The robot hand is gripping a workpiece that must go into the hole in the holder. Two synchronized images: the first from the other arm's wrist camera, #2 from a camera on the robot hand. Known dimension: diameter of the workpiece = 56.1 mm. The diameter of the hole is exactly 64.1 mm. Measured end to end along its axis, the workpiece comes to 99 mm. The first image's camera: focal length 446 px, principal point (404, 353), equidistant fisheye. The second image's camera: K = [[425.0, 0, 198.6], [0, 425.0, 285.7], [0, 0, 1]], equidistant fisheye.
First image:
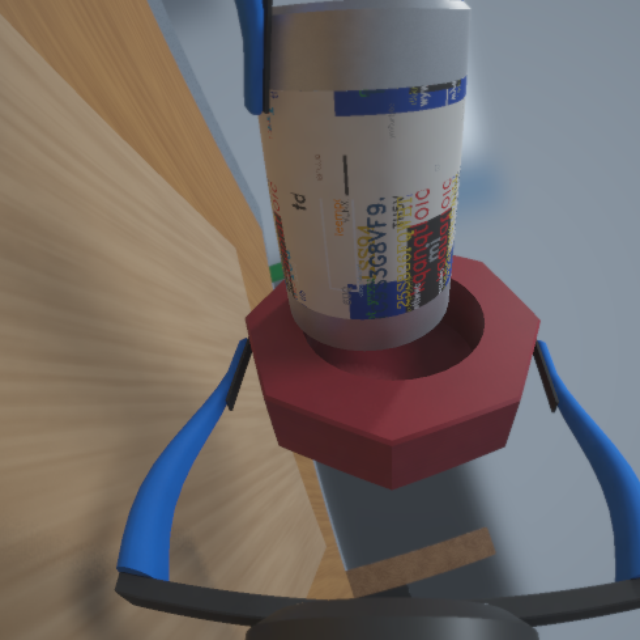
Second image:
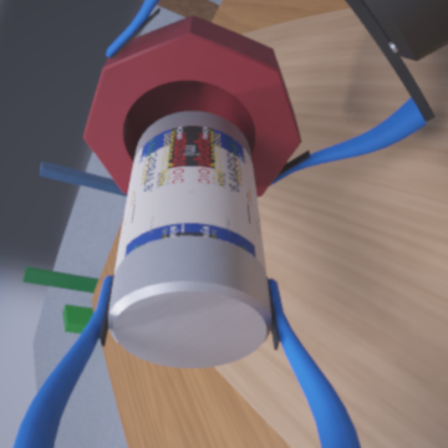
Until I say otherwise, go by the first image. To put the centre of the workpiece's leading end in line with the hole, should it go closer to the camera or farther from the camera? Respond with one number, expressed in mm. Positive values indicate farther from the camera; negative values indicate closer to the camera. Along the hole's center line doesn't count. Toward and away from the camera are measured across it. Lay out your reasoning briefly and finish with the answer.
The first image: leading end at (369, 298), hole at (393, 313)
The second image: leading end at (193, 157), hole at (188, 138)
Let g be the gap along the axis, d the offset away from the first image's camera, and s the offset to the right in the first image
s ≈ -8.5 mm
In the first image it looks 5.1 mm out along the axis: 0.79 g + 0.62 d + 0.02 s = 5.1
In the second image it looks 3.2 mm across the axis (right is positive): -0.61 d - 0.8 s = 3.2
Solving: g = 2.0 mm, d = 5.9 mm
=> -5.9
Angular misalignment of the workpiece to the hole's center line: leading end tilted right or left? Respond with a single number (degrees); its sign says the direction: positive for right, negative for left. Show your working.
Leading end at (369, 298)
50 mm back along its center line: (363, 166)
If it were straight, that would be at (365, 164)
The difference has a component of 2.4 px left
At about 3.41 px/mm, that's 2.4 / 3.41 = 0.7 mm
Its rear end leans asin(0.7 / 50) = 1° that way, so its leading end points right
=> 1
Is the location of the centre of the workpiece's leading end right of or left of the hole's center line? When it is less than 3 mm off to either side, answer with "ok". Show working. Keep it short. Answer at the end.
Leading end at (369, 298), hole at (393, 313)
Gap along the axis ≈ 2.1 mm
Pushed straight in, it lands at (369, 303)
Its miss has a component of 23.9 px left
Scale that way ≈ 2.83 px/mm
Offset = 23.9 / 2.83 = 8.4 mm
=> Left
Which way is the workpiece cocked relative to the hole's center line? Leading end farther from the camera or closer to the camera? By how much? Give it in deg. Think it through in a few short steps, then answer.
If it were straight, the workpiece would be seen about 54° from end-on
It's seen about 51° from end-on
Its rear end leans 54 - 51 = 3° closer to the camera, so its leading end points farther from the camera
=> Farther, 3°
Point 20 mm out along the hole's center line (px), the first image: (393, 264)
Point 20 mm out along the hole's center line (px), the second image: (186, 164)
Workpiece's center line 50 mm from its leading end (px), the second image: (191, 230)
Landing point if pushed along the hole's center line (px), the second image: (193, 155)
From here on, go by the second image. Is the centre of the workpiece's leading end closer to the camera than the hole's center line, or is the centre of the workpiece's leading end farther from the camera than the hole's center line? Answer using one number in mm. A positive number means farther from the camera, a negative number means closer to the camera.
9.8
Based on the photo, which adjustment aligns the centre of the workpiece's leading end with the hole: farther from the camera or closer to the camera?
Closer
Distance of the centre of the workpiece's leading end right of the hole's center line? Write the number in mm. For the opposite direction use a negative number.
3.1
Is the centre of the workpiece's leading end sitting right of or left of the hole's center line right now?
Right
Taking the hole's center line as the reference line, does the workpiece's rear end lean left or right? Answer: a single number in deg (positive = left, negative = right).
-2
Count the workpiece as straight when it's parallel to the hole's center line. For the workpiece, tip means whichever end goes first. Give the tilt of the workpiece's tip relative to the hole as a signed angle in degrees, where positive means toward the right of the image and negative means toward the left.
-2°
